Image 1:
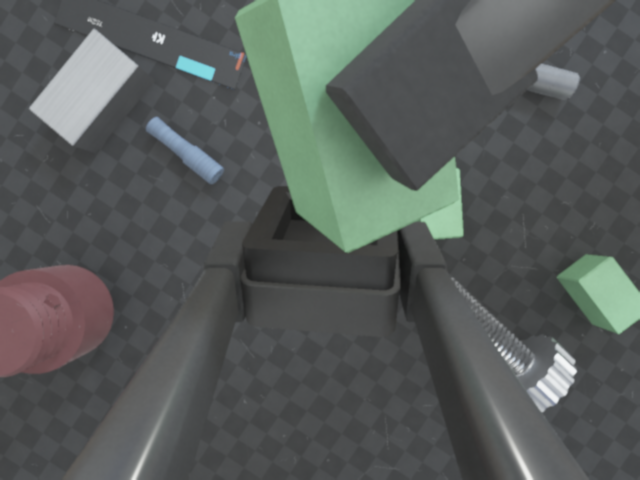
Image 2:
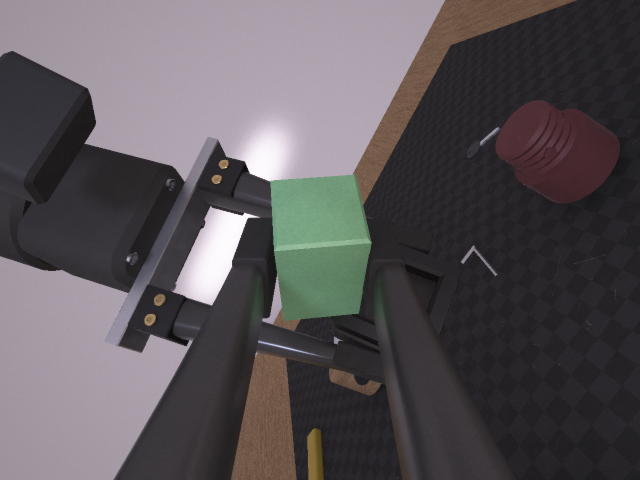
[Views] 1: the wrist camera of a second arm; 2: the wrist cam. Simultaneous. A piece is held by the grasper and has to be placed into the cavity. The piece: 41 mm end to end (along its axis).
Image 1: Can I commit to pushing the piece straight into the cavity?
Not yet. Swing the piece's back end 14° right, pivoting on its tip. Twist it 32° clockwise, as seen from its back end. Shift the piece 10.6 mm left and 25.0 mm away from the camera. Then guide it straight in.
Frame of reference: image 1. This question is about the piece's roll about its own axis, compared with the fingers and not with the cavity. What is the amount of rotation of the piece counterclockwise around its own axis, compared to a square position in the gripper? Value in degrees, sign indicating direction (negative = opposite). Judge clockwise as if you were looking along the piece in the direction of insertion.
7
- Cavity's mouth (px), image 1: [326, 215]
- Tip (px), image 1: [371, 209]
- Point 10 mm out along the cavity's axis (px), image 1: [326, 181]
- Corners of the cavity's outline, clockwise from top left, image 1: [289, 194], [373, 198], [371, 242], [270, 236]
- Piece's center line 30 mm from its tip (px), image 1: [337, 53]
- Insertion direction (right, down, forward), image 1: [0.01, 0.86, 0.51]
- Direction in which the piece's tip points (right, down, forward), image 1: [0.25, 0.85, 0.46]
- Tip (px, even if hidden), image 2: [317, 286]
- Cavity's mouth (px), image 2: [395, 293]
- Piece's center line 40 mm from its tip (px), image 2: [318, 209]
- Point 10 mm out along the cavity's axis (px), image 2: [396, 284]
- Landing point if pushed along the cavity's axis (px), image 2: [322, 297]
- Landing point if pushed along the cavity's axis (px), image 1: [368, 268]
